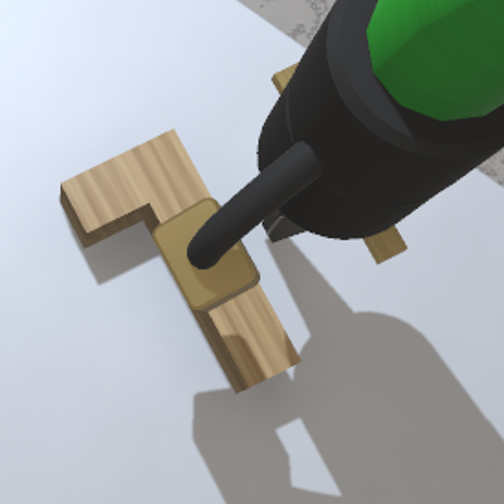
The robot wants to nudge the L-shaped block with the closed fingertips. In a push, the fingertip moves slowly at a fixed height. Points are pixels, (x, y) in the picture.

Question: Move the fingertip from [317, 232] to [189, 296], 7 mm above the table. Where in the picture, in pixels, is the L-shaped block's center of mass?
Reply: [183, 249]

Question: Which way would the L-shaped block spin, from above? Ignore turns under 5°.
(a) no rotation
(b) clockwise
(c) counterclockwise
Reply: b
